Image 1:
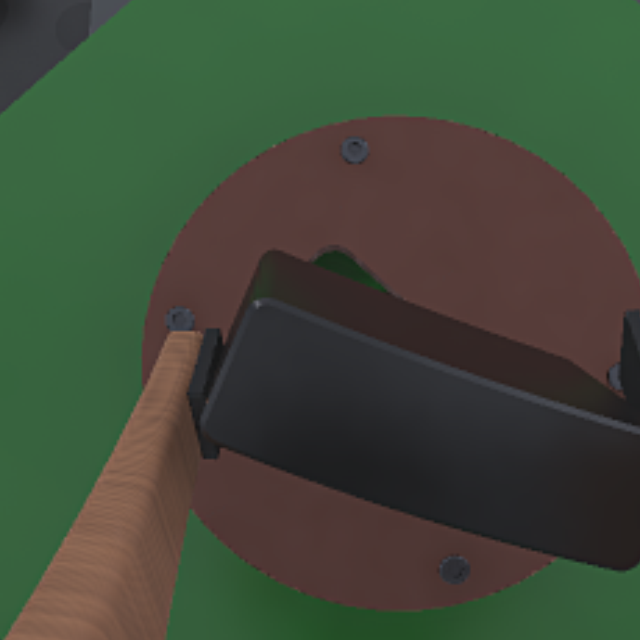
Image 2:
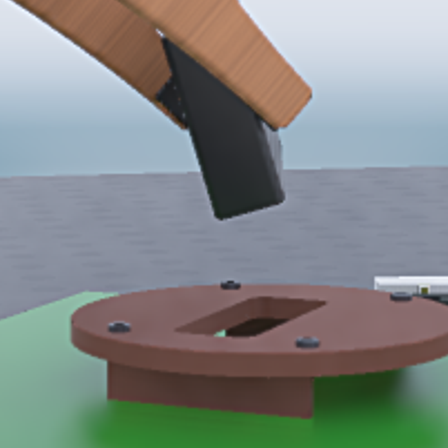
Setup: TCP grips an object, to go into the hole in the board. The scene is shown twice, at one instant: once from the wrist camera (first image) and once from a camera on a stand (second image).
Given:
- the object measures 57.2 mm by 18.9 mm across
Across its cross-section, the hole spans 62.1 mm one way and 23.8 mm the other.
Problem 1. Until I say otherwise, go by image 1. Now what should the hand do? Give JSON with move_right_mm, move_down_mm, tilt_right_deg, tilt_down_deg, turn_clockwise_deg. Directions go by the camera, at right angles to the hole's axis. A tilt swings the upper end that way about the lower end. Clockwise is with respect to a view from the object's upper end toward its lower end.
{"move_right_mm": 1.9, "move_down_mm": -0.5, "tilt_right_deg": -4, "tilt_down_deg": -19, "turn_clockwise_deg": 21}
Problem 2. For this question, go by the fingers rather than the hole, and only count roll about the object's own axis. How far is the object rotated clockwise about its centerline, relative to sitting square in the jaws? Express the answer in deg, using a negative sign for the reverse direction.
25
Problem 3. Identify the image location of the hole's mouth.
(404, 374)
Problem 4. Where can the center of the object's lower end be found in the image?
(404, 358)
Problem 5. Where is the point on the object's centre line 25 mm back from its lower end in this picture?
(426, 397)
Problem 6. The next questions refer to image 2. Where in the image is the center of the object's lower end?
(250, 181)
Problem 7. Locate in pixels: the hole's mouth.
(253, 315)
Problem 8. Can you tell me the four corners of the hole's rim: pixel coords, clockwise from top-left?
(167, 331), (256, 295), (333, 301), (251, 338)
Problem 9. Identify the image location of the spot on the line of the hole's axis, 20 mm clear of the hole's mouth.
(254, 243)
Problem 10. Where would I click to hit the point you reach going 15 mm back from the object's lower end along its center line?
(234, 130)
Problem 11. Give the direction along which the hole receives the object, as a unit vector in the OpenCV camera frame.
[0.00, 0.98, 0.19]
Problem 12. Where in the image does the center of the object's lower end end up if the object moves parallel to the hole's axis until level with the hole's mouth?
(249, 314)
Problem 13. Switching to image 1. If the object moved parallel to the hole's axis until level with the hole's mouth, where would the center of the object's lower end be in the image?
(394, 376)
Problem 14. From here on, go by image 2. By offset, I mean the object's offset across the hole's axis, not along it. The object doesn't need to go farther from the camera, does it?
No, it doesn't.
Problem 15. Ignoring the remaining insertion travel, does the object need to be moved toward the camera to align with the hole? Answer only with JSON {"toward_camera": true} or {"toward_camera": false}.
{"toward_camera": true}
